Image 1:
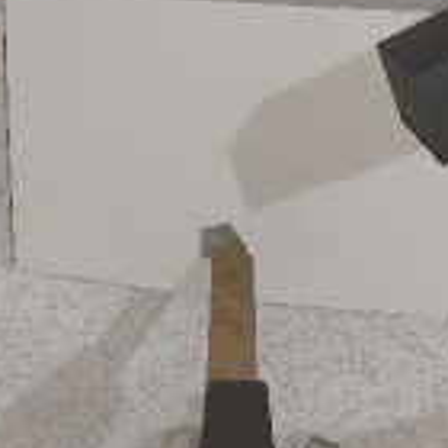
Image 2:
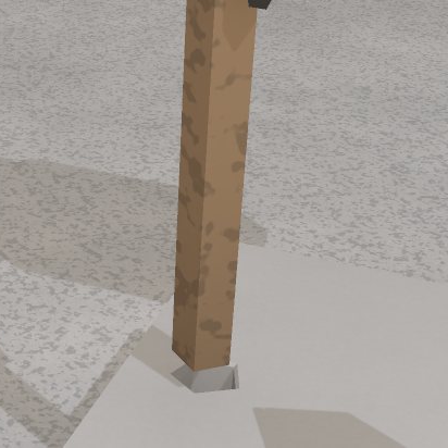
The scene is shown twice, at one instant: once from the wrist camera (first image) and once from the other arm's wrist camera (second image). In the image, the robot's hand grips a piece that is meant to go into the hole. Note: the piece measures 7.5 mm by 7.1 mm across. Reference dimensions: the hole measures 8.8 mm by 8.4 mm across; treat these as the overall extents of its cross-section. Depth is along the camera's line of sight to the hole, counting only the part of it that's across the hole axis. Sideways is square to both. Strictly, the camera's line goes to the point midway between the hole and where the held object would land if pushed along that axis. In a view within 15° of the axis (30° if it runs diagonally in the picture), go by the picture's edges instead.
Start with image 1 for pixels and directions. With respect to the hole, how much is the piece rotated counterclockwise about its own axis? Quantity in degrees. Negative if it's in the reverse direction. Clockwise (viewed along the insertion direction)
+1
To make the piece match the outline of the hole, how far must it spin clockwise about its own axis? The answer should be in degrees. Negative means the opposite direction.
+1
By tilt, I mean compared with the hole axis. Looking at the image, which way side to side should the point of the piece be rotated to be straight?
Right
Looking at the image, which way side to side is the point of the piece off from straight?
Left
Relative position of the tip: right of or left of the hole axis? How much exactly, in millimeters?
Right, 2.8 mm
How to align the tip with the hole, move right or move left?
Left
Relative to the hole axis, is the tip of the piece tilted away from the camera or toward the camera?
Away
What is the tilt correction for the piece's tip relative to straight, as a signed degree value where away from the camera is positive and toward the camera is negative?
-7°
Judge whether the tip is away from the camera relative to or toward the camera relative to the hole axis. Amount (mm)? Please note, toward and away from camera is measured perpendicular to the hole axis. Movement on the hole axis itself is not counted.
Toward, 1.4 mm
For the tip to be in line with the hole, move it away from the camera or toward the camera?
Away
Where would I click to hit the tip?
[231, 259]
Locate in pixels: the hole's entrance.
[220, 245]
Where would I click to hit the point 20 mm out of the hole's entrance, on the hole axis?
[192, 296]
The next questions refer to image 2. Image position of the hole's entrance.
[206, 373]
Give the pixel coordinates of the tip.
[203, 351]
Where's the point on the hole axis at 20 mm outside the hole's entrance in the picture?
[218, 234]
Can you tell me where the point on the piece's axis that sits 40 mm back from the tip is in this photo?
[220, 77]
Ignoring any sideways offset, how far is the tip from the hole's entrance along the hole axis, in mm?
5.0 mm
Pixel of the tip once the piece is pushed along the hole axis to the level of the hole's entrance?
[200, 385]
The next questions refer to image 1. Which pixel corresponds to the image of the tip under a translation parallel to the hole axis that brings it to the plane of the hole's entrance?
[237, 246]
